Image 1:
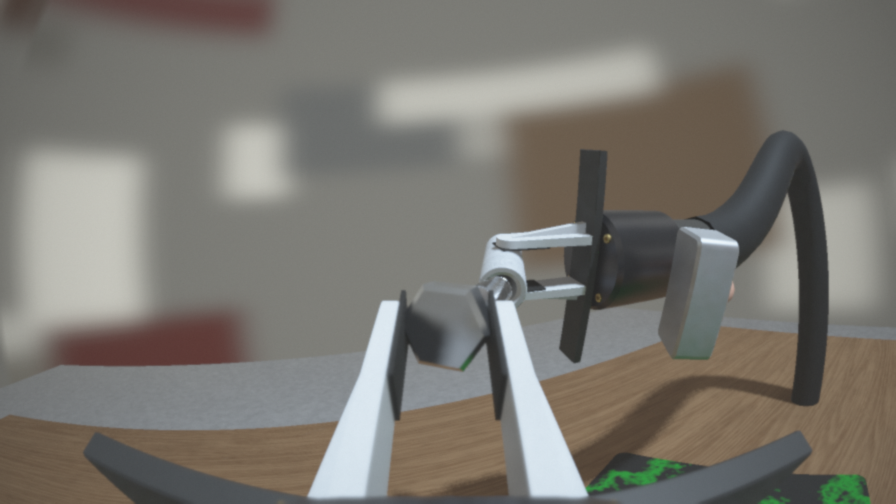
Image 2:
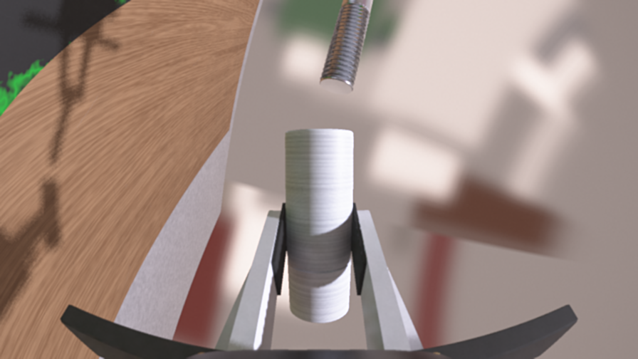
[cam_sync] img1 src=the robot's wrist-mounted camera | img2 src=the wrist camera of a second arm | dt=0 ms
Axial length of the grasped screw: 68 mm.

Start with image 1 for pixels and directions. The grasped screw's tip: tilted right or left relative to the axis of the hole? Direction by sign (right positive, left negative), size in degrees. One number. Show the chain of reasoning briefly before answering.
Tip at (497, 291)
50 mm back along its center line: (463, 314)
If it were straight, that would be at (492, 359)
The difference has a component of 31.4 px left
At about 3.76 px/mm, that's 31.4 / 3.76 = 8.4 mm
Its tail end leans asin(8.4 / 50) = 10° that way, so its tip points right
Answer: 10

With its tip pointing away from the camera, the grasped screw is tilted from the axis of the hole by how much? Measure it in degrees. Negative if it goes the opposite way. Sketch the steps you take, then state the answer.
Tip at (497, 291)
50 mm back along its center line: (463, 314)
If it were straight, that would be at (492, 359)
The difference has a component of 39.2 px toward the camera
At about 3.26 px/mm, that's 39.2 / 3.26 = 12.0 mm
Its tail end leans asin(12.0 / 50) = 14° that way, so its tip points away from the camera
Answer: 14

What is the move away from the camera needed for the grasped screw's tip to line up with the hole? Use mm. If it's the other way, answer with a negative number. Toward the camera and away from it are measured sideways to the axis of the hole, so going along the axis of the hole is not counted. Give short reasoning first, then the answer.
Image 1: tip at (497, 291), hole at (502, 290)
Image 2: tip at (335, 87), hole at (319, 132)
Let g be the gap along the axis, d the offset away from image 1's camera, and s the offset to the right in image 1
s ≈ -1.8 mm
In image 1 it looks 0.4 mm out along the axis: 0.37 g + 0.93 d + 0.01 s = 0.4
In image 2 it looks 15.4 mm out along the axis: 1.0 g + 0.09 s = 15.4
Solving: g = 15.6 mm, d = -5.7 mm
Answer: 5.7

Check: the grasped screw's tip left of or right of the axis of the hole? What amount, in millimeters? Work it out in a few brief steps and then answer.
Tip at (497, 291), hole at (502, 290)
Gap along the axis ≈ 15.6 mm
Pushed straight in, it lands at (498, 277)
Its miss has a component of 4.2 px left
Scale that way ≈ 2.29 px/mm
Offset = 4.2 / 2.29 = 1.8 mm
Answer: left, 1.8 mm
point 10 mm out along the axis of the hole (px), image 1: (501, 299)
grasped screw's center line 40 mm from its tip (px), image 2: (357, 4)
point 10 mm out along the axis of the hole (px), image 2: (319, 101)
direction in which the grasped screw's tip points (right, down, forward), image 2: [-0.24, 0.97, -0.08]
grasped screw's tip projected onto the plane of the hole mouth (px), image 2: (336, 132)
